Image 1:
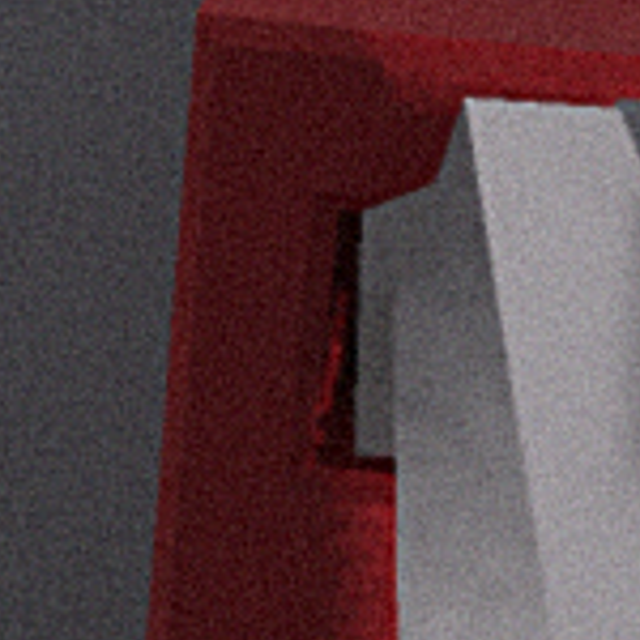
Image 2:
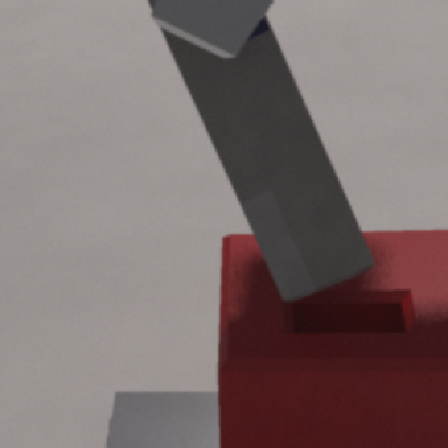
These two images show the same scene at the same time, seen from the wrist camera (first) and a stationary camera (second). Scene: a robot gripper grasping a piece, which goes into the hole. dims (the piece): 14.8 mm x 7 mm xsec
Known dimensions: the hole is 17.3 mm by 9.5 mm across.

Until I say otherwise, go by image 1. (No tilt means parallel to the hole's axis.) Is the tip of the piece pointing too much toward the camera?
No
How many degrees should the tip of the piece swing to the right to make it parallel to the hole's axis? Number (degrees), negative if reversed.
+15
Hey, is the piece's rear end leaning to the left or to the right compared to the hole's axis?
Right
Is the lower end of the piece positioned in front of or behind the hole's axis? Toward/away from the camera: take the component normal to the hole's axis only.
In front
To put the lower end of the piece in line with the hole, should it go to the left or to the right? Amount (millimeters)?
0 mm
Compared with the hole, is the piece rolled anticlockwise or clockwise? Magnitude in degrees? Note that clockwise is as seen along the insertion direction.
Anticlockwise, 1 deg
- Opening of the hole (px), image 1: (400, 355)
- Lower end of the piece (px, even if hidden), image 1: (412, 337)
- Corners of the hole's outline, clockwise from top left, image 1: (336, 215), (492, 233), (464, 493), (312, 472)
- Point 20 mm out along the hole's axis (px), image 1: (374, 462)
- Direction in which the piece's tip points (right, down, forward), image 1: [-0.05, 0.13, 0.99]
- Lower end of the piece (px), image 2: (330, 282)
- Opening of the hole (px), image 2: (348, 311)
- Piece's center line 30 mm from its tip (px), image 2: (252, 109)
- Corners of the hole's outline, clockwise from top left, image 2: (292, 296), (402, 294), (407, 327), (293, 328)
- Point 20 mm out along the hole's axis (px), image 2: (351, 200)
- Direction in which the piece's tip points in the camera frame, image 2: [0.43, 0.89, 0.13]
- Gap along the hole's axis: 5 mm
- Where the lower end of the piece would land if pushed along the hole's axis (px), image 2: (329, 308)
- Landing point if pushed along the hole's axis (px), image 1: (417, 313)
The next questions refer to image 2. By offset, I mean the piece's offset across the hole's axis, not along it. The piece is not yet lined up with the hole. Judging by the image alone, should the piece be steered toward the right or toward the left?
Toward the right
